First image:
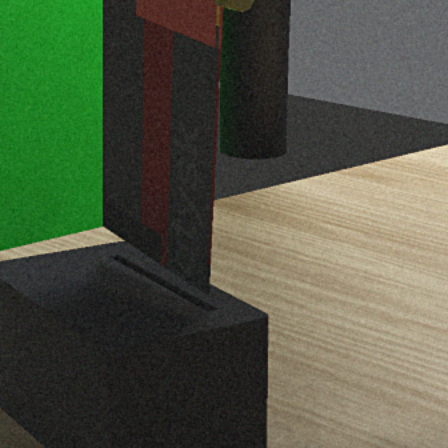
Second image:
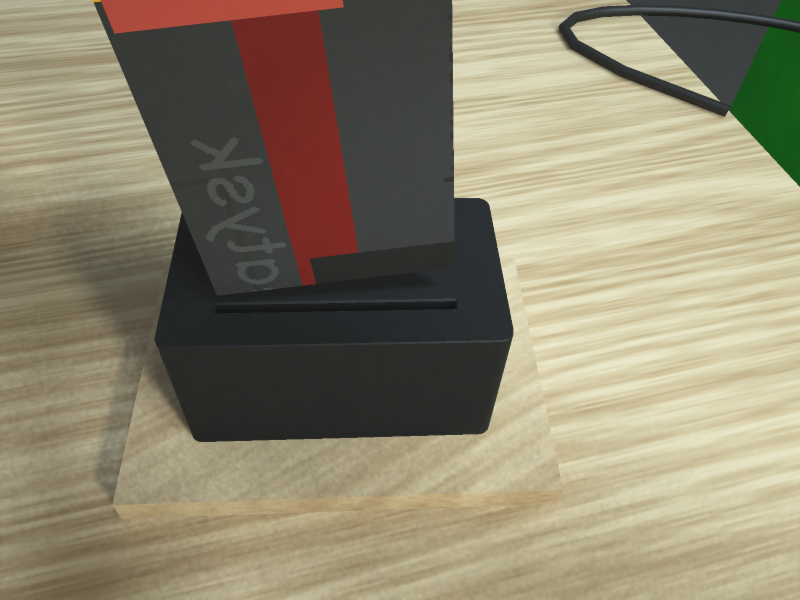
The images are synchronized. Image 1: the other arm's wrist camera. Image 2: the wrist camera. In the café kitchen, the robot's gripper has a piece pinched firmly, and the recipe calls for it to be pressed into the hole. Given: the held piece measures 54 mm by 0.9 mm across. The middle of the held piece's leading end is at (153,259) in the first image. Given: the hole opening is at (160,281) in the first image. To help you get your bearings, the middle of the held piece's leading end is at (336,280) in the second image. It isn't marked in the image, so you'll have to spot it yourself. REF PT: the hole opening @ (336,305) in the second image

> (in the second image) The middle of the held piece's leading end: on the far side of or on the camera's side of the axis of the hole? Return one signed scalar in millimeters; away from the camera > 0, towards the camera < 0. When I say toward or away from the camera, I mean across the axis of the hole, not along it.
+1.9
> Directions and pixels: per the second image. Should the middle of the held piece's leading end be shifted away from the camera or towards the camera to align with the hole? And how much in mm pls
Towards, 1.9 mm
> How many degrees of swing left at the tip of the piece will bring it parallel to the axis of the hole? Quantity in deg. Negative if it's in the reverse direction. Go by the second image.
+6
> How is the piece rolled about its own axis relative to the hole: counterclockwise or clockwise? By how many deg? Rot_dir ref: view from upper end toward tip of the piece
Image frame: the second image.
Counterclockwise, 3 degrees
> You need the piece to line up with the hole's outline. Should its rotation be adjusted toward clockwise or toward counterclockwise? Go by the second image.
It should be adjusted toward clockwise.
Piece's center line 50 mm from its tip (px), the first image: (157,78)
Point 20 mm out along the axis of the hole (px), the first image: (158,211)
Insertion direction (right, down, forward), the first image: [-0.03, 0.91, 0.41]
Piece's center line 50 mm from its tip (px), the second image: (295,88)
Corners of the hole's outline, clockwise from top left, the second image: (215,303), (455,299), (456,308), (214,312)
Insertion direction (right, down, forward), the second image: [-0.04, 0.64, 0.77]
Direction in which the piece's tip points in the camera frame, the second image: [0.07, 0.63, 0.77]
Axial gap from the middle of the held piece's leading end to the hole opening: 6.7 mm
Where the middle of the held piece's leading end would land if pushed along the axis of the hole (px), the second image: (337,299)
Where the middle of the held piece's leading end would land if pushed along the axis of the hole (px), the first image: (153,282)
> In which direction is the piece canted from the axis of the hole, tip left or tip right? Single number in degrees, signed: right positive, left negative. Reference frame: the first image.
-3
